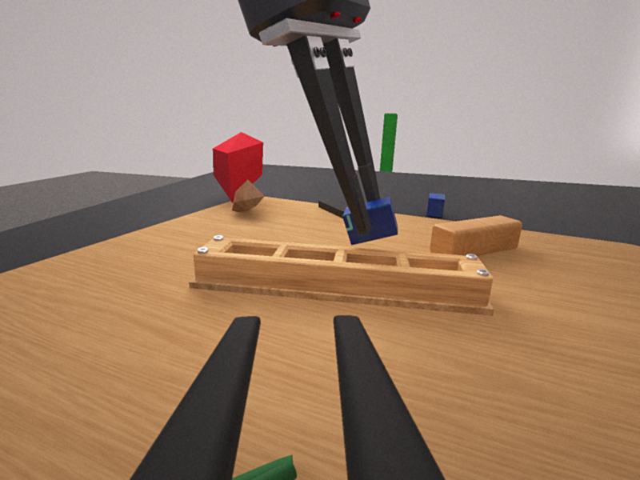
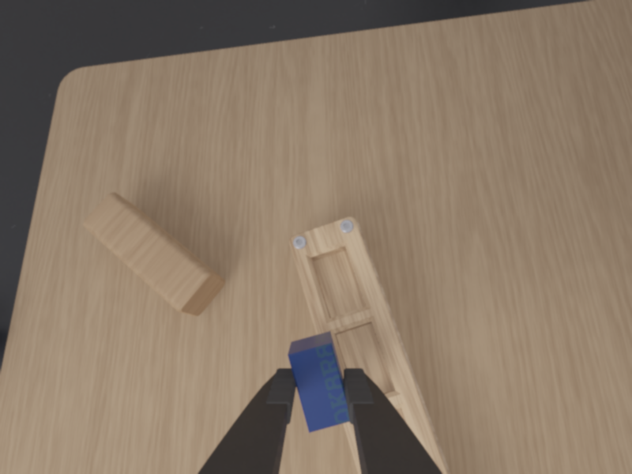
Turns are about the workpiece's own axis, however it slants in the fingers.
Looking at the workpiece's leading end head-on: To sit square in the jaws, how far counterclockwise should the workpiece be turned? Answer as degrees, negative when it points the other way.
15
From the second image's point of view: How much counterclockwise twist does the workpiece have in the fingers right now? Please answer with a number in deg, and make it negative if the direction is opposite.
15
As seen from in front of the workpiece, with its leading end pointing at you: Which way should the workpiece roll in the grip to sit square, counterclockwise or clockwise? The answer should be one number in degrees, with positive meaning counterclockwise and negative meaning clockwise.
15
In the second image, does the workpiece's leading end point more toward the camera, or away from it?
Away
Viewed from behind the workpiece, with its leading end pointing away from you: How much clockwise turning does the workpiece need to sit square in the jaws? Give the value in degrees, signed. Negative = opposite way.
15
